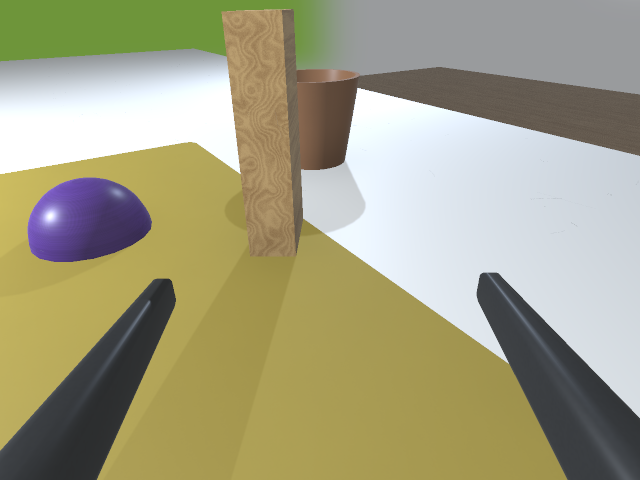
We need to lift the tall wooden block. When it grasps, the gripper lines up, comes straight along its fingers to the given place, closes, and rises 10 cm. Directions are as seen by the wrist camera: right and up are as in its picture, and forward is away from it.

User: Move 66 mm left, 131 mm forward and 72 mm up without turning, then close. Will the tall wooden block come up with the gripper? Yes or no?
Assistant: No
